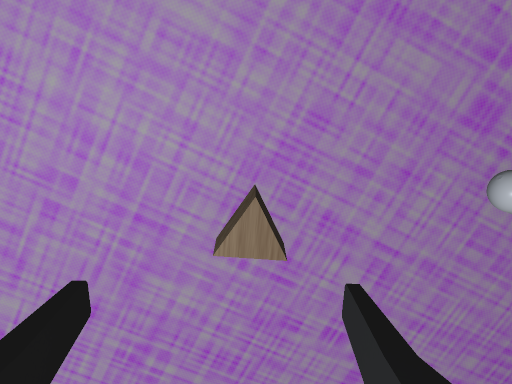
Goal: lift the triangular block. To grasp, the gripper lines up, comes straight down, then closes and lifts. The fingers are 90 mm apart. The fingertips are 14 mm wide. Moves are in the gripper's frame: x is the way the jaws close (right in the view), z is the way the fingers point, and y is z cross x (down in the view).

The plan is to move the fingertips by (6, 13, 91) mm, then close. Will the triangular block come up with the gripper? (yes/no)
yes

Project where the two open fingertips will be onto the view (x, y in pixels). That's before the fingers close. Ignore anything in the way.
(164, 228) and (315, 230)

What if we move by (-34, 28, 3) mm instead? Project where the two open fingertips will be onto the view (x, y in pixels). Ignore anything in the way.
(10, 355) and (247, 356)

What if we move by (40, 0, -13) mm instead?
(199, 320) and (474, 323)

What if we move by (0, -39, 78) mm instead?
(141, 146) and (315, 149)
